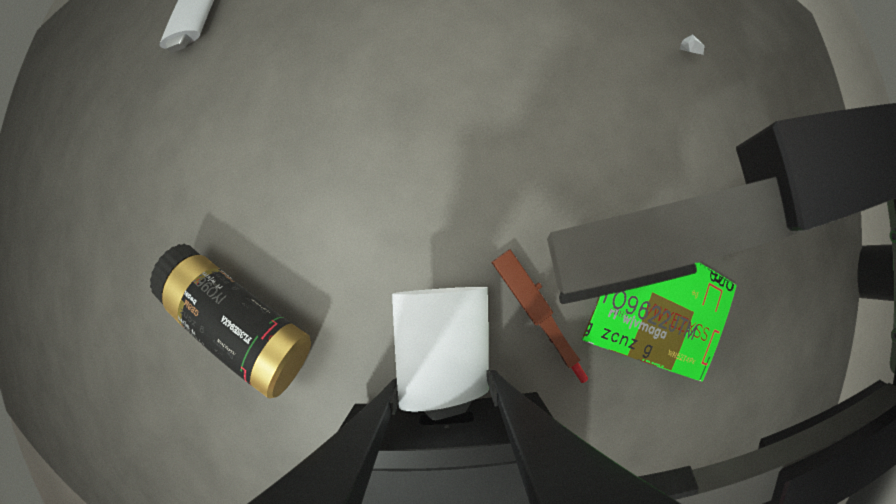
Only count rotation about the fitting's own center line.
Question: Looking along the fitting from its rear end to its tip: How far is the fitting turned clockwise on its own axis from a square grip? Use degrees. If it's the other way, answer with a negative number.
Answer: -29.5
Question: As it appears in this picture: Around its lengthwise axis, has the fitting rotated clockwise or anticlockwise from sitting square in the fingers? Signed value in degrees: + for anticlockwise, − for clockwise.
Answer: 29.5
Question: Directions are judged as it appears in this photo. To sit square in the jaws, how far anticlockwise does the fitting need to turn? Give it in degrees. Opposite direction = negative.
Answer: -29.5
